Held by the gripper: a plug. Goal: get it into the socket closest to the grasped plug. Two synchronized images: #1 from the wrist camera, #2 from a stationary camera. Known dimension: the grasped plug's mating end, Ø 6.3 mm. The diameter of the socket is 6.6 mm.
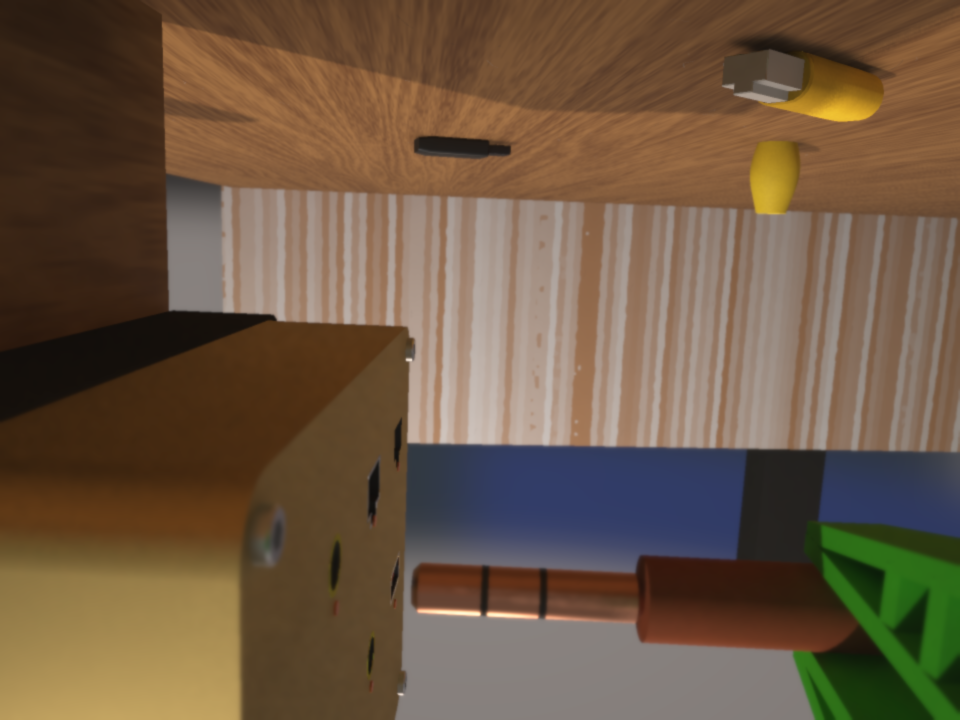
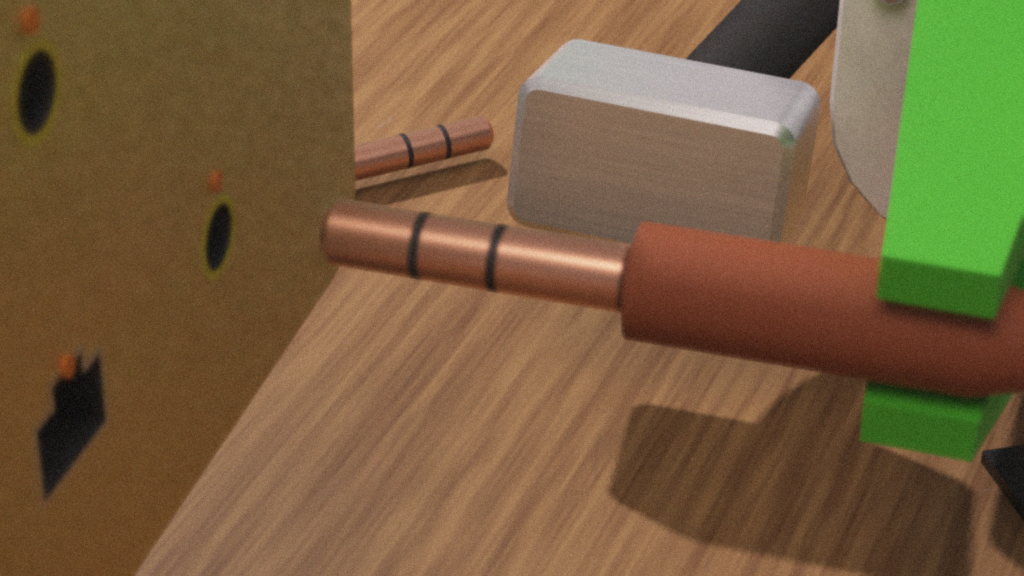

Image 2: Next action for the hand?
Move the plug 2 mm toward the bottom of the picture. Then guide it straight in.
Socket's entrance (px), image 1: (335, 565)
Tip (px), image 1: (412, 586)
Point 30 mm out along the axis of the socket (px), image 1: (560, 576)
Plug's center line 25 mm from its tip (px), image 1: (603, 596)
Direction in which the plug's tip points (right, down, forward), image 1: [-1.00, -0.04, 0.03]
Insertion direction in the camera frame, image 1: [-1.00, -0.04, 0.03]
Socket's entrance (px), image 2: (218, 237)
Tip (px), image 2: (327, 230)
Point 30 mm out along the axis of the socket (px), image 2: (519, 286)
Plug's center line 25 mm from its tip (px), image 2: (582, 271)
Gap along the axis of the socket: 11 mm
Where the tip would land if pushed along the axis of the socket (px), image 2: (223, 213)
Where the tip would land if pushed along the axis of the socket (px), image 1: (332, 582)
